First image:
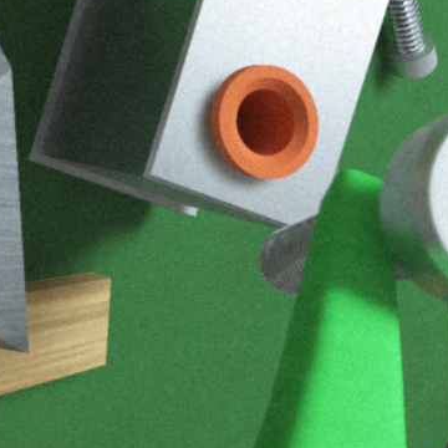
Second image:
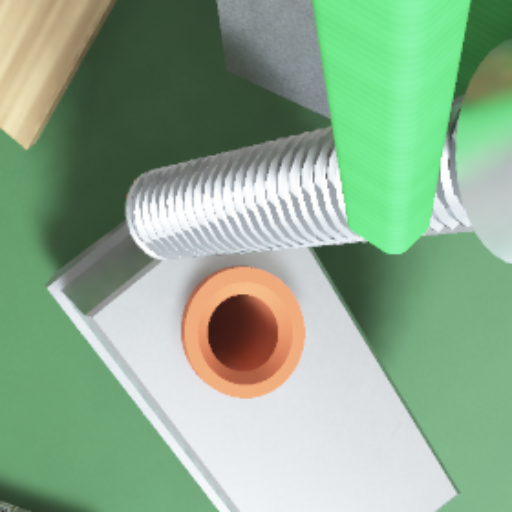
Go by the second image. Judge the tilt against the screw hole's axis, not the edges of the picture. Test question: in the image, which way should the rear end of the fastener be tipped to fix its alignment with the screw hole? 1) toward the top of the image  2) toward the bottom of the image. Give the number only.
2
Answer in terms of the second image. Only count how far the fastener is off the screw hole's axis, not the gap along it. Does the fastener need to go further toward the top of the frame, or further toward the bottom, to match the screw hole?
Further toward the bottom
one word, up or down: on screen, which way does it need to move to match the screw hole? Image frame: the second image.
down
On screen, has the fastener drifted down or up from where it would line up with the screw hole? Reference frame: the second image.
Up
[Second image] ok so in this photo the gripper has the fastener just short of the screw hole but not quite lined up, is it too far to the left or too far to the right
too far to the left
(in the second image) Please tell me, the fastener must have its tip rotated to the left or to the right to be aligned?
To the right.
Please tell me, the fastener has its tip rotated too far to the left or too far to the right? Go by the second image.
Too far to the left.
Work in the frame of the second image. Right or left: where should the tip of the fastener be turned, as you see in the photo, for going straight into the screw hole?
right
